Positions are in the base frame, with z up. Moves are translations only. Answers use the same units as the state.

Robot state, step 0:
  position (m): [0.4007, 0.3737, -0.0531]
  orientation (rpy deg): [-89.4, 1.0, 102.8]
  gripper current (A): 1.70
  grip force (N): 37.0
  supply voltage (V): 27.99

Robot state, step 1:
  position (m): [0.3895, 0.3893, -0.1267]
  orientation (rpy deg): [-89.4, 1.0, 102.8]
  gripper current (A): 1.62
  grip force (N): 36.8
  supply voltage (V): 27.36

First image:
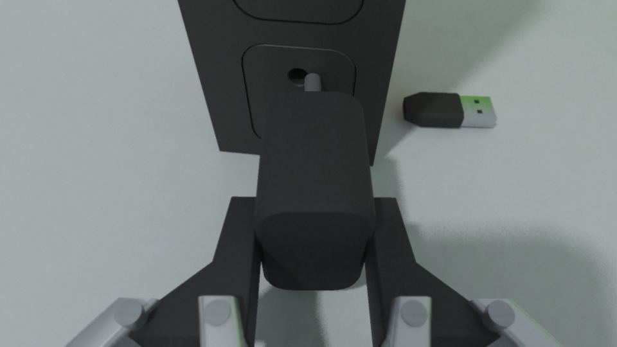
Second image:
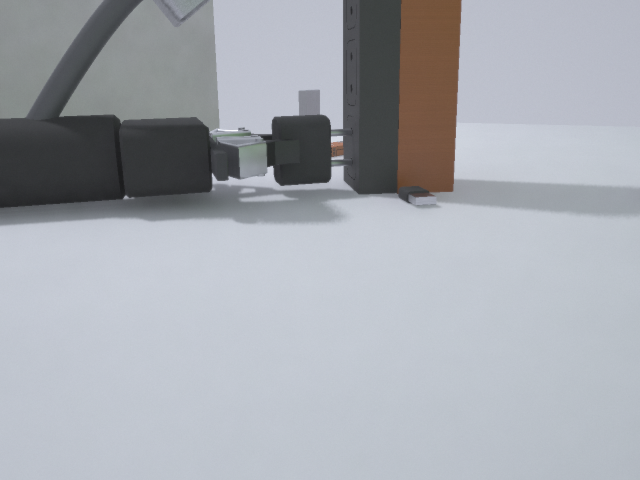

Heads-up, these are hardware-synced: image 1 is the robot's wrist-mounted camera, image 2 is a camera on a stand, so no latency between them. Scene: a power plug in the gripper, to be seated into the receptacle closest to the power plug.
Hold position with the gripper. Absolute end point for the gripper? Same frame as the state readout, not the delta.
[0.3895, 0.3893, -0.1267]
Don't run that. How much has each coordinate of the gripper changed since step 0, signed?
[-0.0112, 0.0156, -0.0736]
